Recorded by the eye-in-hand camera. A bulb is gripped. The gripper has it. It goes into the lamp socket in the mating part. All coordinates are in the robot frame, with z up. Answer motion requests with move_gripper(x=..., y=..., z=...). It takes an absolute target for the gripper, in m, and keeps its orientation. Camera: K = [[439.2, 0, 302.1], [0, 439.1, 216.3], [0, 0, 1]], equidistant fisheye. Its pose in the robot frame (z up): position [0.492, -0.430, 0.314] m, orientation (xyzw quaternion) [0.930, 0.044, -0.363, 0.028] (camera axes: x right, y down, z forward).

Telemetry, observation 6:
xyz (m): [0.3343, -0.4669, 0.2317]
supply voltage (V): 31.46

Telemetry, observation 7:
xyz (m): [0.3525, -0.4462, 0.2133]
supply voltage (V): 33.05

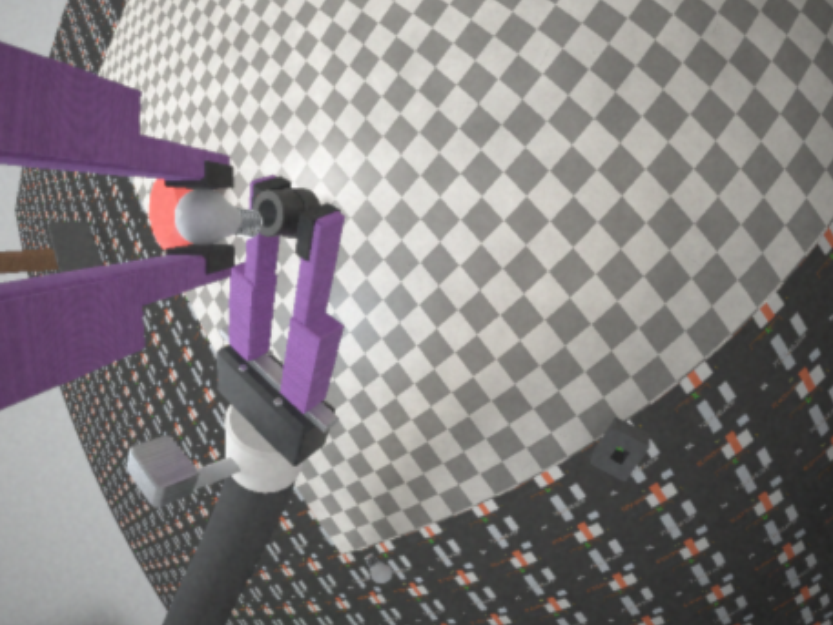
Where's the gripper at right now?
[0.3525, -0.4462, 0.2133]

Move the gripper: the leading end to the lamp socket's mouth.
move_gripper(x=0.3495, y=-0.4421, z=0.2031)

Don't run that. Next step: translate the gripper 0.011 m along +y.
move_gripper(x=0.3525, y=-0.4352, z=0.2133)

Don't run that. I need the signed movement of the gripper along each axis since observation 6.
[0.0182, 0.0207, -0.0184]
